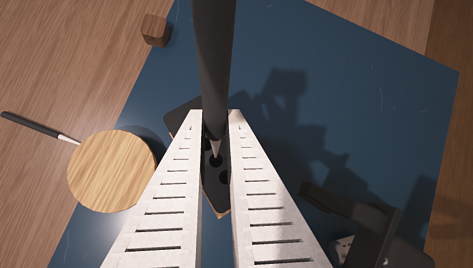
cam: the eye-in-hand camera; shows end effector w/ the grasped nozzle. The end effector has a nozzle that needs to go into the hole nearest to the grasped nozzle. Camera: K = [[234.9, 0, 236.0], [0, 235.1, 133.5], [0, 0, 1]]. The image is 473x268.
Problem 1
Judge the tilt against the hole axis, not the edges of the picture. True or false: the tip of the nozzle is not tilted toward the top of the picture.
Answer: True

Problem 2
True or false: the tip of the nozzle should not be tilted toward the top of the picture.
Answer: False

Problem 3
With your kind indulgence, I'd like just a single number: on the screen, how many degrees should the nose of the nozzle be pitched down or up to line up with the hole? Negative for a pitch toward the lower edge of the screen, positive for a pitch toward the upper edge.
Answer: +5°

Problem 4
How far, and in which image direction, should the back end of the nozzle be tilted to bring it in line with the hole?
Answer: 2° to the left

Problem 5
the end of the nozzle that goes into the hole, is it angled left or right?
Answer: left

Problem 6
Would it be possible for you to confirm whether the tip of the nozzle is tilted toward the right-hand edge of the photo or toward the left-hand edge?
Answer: It is tilted toward the left-hand edge.
